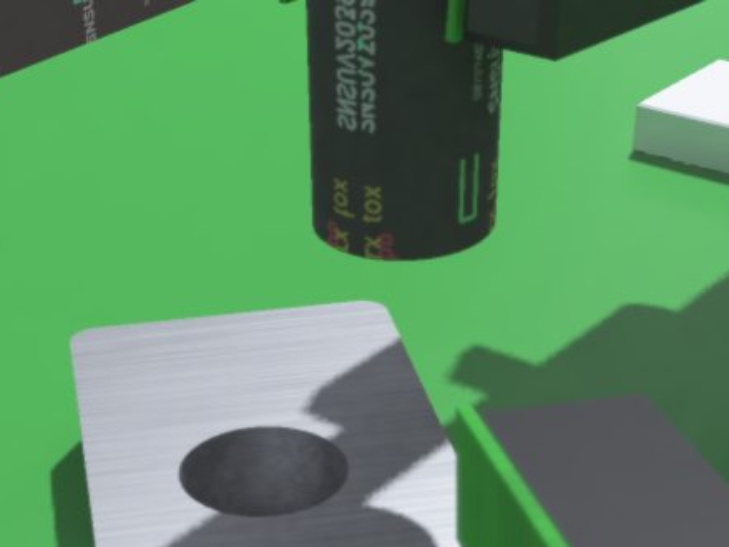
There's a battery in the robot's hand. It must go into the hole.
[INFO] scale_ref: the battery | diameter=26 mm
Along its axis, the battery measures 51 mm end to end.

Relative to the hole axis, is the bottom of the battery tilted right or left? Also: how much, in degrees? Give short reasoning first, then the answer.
Bottom at (403, 223)
20 mm back along its center line: (404, 83)
If it were straight, that would be at (406, 83)
The difference has a component of 1.5 px left
At about 7.44 px/mm, that's 1.5 / 7.44 = 0.2 mm
Its back end leans asin(0.2 / 20) = 1° that way, so its bottom points right
Answer: 1° right

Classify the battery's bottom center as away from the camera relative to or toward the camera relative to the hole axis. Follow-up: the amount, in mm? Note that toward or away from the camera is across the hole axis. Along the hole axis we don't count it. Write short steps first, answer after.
Bottom at (403, 223), hole at (263, 469)
Gap along the axis ≈ 40.9 mm
Pushed straight in, it lands at (399, 468)
Its miss has a component of 1.2 px toward the camera
Scale that way ≈ 3.37 px/mm
Offset = 1.2 / 3.37 = 0.4 mm
Answer: 0.4 mm toward

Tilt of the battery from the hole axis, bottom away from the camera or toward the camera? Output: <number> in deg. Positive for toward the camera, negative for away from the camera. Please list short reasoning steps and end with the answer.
If it were straight, the battery would be seen about 66° from end-on
It's seen about 66° from end-on
Its back end leans 66 - 66 = 0°
Answer: 0

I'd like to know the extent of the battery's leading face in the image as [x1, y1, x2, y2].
[312, 186, 495, 263]

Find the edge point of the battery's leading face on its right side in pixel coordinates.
(495, 220)

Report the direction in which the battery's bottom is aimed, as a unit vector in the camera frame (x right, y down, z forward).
[0.05, 0.79, 0.62]
